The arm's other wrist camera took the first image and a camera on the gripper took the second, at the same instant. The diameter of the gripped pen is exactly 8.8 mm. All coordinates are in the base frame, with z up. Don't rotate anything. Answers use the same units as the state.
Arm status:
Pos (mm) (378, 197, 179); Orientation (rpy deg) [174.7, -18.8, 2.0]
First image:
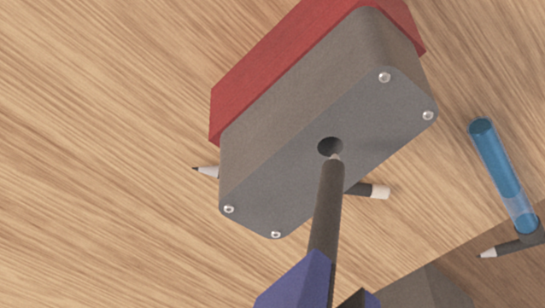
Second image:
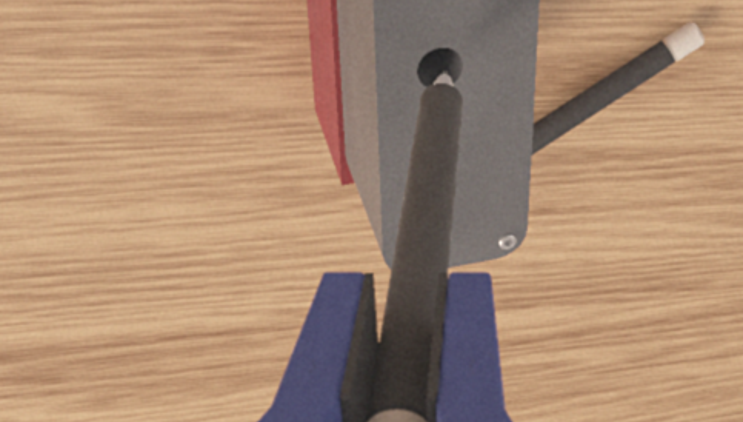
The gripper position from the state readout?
(378, 197, 179)
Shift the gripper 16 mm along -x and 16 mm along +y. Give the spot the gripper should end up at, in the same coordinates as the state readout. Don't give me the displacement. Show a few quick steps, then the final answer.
Now at (378, 197, 179)
Move by (-16, 16, 0)
x: 378 - 16 = 362
y: 197 + 16 = 213
z: 179 + 0 = 179
Answer: (362, 213, 179)
